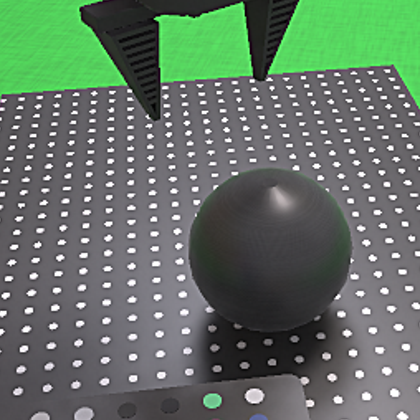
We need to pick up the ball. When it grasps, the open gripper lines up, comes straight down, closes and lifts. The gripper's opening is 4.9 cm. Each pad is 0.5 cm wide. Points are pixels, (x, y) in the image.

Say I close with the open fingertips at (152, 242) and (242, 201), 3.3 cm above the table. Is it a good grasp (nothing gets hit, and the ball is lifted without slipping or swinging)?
No
